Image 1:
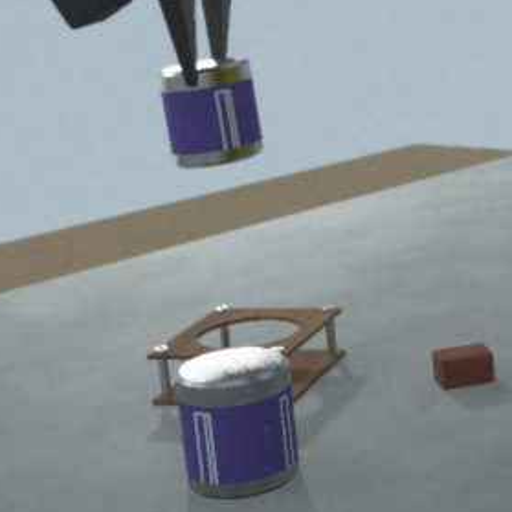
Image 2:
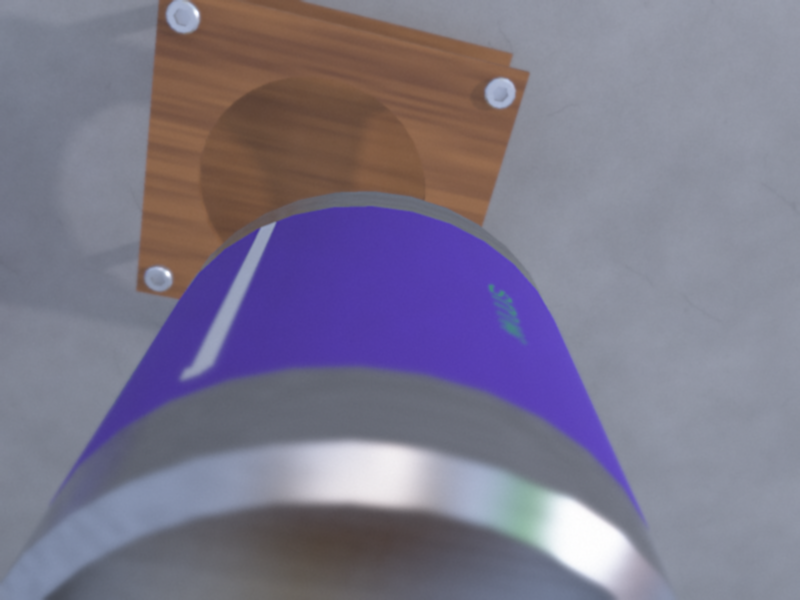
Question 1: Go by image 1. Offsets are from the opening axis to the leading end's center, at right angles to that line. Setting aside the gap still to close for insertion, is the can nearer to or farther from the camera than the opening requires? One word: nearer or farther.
farther

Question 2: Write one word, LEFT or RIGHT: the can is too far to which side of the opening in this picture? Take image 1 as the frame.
LEFT

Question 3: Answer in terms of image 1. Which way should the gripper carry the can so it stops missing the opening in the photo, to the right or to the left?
It should carry it to the right.

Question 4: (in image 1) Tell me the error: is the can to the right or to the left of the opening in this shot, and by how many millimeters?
To the left, 5.3 millimeters

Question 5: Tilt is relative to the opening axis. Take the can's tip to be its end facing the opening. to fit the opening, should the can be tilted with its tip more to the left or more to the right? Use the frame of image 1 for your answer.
left

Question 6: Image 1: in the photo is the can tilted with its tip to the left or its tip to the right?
right
